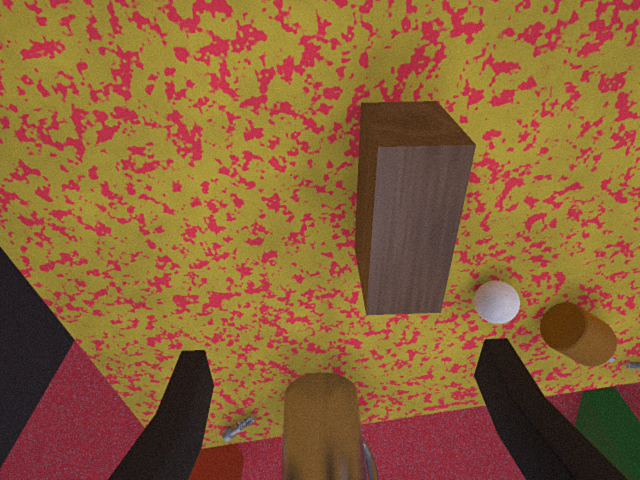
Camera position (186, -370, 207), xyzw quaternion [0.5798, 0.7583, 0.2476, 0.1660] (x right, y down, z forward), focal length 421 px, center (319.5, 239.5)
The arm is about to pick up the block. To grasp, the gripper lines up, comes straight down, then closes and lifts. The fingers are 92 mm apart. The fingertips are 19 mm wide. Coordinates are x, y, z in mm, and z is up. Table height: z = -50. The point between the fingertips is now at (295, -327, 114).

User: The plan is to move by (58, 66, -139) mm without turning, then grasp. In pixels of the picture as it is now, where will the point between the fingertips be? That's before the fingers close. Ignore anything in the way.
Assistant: (391, 271)

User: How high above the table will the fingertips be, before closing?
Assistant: 24 mm

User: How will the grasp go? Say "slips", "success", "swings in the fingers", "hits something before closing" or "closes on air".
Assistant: success

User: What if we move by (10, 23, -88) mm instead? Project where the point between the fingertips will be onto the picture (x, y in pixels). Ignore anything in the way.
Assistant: (366, 248)

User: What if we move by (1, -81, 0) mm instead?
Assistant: (95, 326)
